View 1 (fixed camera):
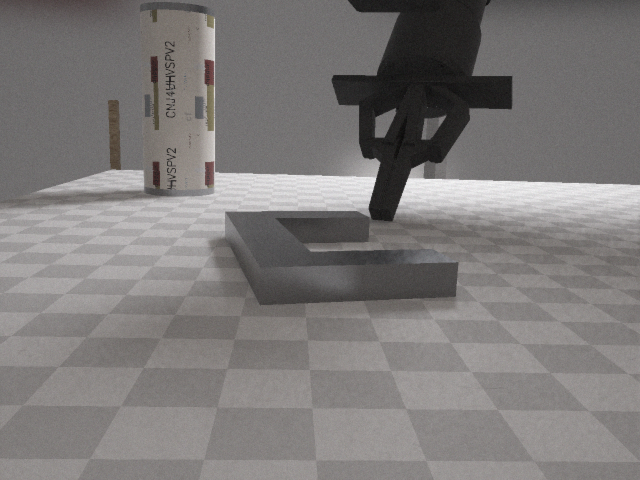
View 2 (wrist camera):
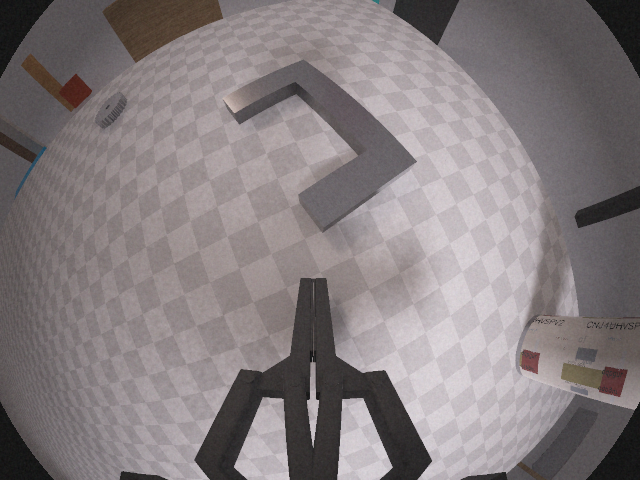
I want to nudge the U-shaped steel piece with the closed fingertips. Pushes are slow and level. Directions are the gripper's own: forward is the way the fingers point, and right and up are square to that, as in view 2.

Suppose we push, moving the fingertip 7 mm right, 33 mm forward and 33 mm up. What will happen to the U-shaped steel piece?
It slides along with almost no turn.

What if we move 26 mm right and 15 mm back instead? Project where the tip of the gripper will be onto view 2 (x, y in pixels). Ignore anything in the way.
[370, 309]
